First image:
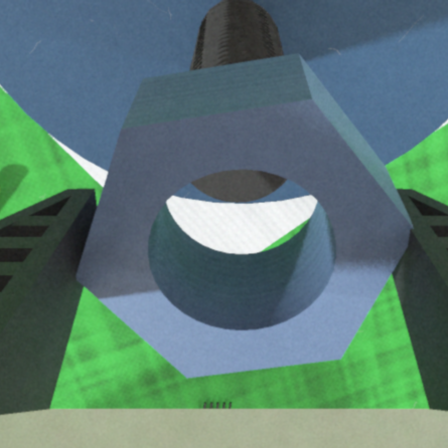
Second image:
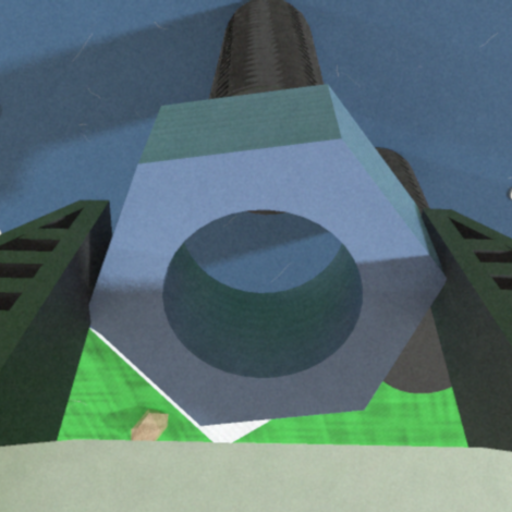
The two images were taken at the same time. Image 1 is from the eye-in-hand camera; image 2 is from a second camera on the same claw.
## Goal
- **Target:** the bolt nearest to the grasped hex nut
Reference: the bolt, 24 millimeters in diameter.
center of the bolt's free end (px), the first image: x=237, y=148
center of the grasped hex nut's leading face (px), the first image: x=241, y=187
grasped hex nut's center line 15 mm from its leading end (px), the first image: x=241, y=234
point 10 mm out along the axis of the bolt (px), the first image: x=237, y=171
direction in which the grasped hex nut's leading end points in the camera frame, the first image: [0.00, -0.50, 0.86]
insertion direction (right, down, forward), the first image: [0.00, -0.51, 0.86]
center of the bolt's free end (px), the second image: x=268, y=155
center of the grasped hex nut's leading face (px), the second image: x=263, y=222
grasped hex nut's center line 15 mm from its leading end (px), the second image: x=262, y=276
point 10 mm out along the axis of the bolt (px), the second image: x=268, y=179
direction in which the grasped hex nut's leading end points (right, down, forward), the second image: [0.00, -0.50, 0.86]
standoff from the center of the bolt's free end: 20.8 mm
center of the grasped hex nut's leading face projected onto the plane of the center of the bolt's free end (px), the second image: x=263, y=167
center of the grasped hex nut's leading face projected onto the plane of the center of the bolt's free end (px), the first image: x=241, y=137
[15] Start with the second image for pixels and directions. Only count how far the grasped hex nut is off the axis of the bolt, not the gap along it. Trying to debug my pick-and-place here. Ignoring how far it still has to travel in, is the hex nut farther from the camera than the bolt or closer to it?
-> Farther
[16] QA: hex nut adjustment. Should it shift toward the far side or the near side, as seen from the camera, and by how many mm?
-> Near side, 2.2 mm
